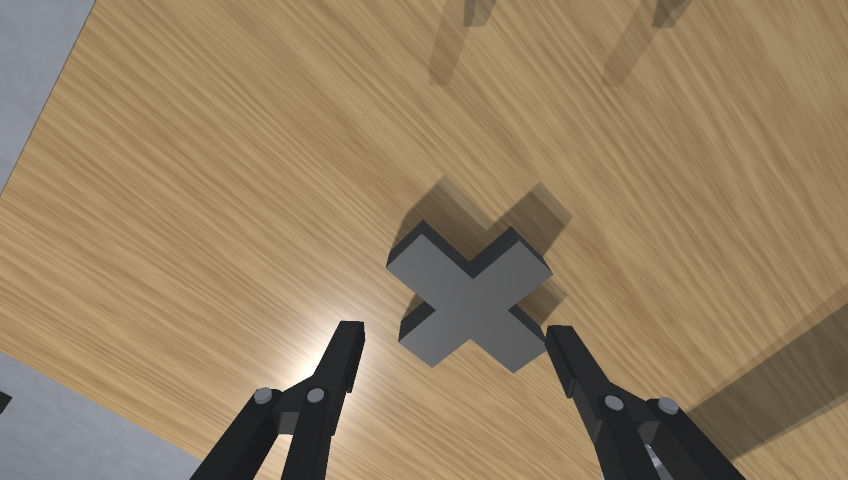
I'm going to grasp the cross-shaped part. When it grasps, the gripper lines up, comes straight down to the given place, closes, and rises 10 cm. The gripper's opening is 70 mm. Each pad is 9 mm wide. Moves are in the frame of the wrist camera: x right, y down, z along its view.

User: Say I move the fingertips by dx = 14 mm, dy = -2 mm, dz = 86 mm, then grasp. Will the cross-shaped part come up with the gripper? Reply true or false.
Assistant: true

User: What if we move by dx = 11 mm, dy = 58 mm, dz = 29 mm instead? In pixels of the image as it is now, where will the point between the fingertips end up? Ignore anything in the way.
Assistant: (472, 440)

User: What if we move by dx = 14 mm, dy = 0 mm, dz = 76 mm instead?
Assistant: (467, 299)
